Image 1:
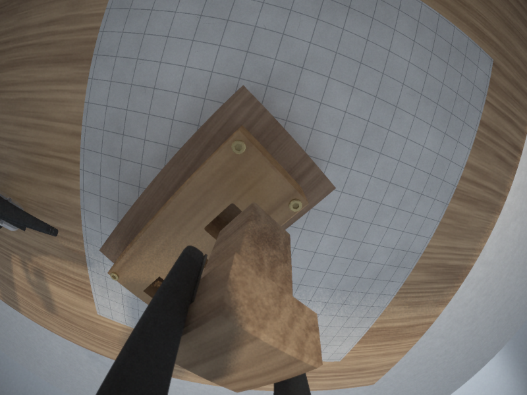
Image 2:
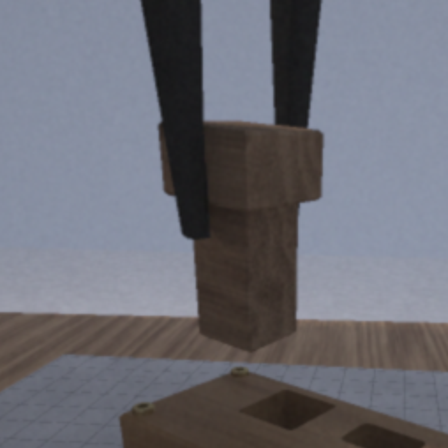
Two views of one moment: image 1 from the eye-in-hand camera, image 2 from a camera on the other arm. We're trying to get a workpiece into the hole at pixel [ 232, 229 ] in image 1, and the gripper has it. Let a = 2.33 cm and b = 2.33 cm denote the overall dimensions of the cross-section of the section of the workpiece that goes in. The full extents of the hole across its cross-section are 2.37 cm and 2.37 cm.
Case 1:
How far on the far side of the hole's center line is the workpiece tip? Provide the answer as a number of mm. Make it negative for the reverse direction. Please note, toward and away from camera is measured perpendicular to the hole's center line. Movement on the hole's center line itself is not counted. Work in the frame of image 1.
-12.8
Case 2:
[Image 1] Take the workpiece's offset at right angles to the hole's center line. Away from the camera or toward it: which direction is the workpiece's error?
Toward the camera.
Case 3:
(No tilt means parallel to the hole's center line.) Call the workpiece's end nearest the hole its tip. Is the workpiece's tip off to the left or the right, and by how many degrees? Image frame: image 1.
The right, 5°
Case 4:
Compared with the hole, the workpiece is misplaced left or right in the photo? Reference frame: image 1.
Right
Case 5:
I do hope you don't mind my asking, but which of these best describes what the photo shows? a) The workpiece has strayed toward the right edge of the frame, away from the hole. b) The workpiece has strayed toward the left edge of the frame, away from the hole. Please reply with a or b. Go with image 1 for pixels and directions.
a
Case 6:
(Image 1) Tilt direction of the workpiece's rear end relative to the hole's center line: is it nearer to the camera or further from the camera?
Further
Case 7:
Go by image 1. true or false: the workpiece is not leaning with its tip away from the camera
true
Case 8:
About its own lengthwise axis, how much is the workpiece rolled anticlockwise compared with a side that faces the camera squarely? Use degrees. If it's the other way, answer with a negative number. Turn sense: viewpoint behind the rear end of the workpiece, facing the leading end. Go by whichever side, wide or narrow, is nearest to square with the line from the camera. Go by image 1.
-36
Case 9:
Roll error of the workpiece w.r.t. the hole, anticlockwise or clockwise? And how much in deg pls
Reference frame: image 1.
2° anticlockwise
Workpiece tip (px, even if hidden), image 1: (254, 233)
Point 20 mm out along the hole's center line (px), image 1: (229, 250)
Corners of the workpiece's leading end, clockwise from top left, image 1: (222, 231), (254, 203), (287, 234), (255, 258)
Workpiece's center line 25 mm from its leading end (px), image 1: (248, 269)
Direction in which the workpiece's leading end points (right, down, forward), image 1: [0.07, -0.38, 0.92]
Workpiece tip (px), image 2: (248, 334)
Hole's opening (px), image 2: (288, 408)
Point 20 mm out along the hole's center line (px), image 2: (286, 351)
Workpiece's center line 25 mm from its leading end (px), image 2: (246, 260)
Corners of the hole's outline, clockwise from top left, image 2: (236, 411), (285, 388), (337, 405), (291, 431)
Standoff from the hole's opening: 22.4 mm
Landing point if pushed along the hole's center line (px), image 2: (252, 395)
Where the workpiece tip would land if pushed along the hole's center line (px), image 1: (254, 211)
